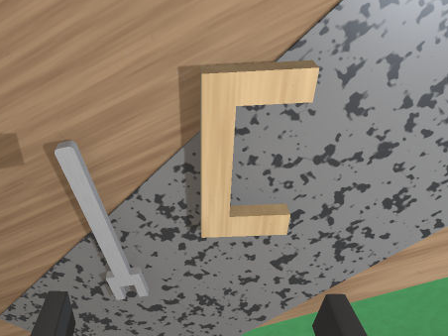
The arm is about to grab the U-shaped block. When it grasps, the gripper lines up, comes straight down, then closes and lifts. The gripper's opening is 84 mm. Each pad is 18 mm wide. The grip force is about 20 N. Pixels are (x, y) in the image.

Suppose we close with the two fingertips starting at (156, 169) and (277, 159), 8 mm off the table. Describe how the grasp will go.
It's held firmly, and lifts cleanly.
